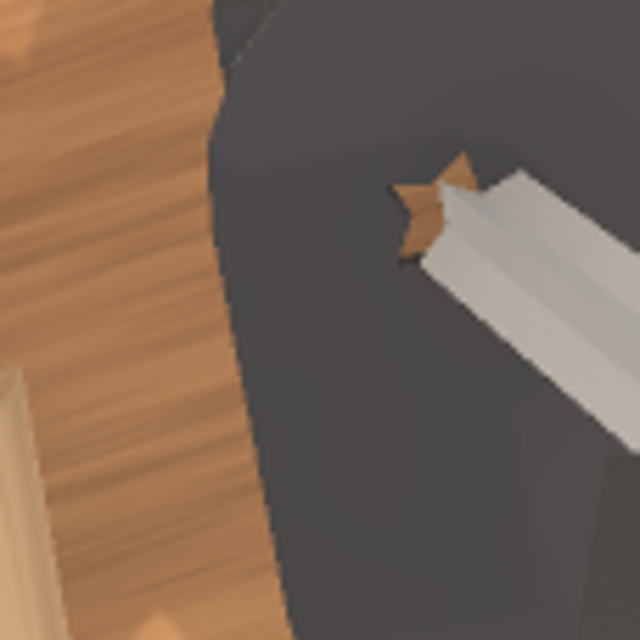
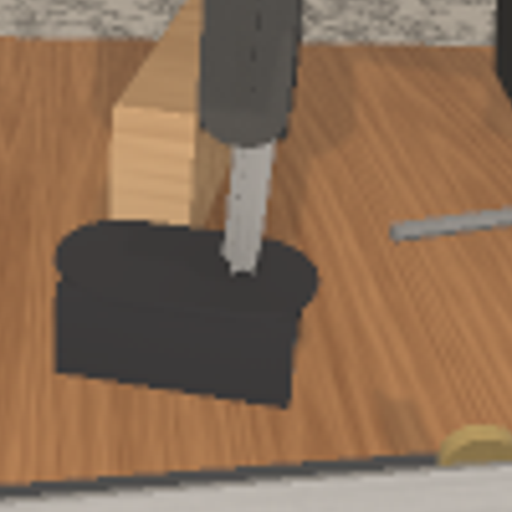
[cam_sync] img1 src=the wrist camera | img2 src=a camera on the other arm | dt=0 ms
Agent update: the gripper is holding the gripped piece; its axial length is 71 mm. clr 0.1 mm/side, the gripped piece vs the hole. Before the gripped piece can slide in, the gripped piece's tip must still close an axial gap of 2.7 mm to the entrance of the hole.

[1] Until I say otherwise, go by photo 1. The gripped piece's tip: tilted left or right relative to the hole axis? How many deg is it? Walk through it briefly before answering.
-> Tip at (483, 232)
20 mm back along its center line: (602, 328)
If it were straight, that would be at (450, 378)
The difference has a component of 136.6 px right
At about 18.91 px/mm, that's 136.6 / 18.91 = 7.2 mm
Its rear end leans asin(7.2 / 20) = 21° that way, so its tip points left
=> 21° left
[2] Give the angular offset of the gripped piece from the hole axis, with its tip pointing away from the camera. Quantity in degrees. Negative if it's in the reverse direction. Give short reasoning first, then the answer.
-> Tip at (483, 232)
20 mm back along its center line: (602, 328)
If it were straight, that would be at (450, 378)
The difference has a component of 70.1 px closer to the camera
At about 17.07 px/mm, that's 70.1 / 17.07 = 4.1 mm
Its rear end leans asin(4.1 / 20) = 12° that way, so its tip points farther from the camera
=> 12
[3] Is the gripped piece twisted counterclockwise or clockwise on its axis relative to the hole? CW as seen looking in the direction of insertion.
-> Clockwise
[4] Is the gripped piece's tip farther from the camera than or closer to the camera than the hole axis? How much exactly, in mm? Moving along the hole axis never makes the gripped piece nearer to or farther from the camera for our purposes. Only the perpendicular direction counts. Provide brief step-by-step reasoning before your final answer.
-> Photo 1: tip at (483, 232), hole at (451, 220)
Photo 2: tip at (241, 260), hole at (241, 265)
Let g be the gap along the axis, d the offset away from photo 1's camera, and s the offset to the right in photo 1
s ≈ 2.0 mm
In photo 1 it looks 0.2 mm out along the axis: 0.39 g + 0.92 d - 0.01 s = 0.2
In photo 2 it looks 1.2 mm out along the axis: 0.86 g + 0.22 d - 0.46 s = 1.2
Solving: g = 2.7 mm, d = -0.9 mm
=> 0.9 mm closer
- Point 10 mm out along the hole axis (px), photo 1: (433, 288)
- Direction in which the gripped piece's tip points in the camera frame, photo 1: [-0.40, -0.30, 0.87]
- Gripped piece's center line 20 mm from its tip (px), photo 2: (248, 204)
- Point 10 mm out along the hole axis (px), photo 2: (244, 226)
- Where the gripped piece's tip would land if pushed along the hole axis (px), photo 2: (240, 270)
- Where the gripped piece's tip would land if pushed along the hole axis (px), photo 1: (487, 215)
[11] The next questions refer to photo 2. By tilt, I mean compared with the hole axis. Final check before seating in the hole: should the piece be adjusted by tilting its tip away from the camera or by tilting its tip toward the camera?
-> It should be adjusted by tilting its tip 24° toward the camera.
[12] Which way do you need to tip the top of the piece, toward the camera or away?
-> away
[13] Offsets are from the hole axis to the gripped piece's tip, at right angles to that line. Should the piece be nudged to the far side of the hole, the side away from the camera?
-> Yes
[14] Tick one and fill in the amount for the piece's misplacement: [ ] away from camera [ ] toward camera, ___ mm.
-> Toward camera, 2.2 mm
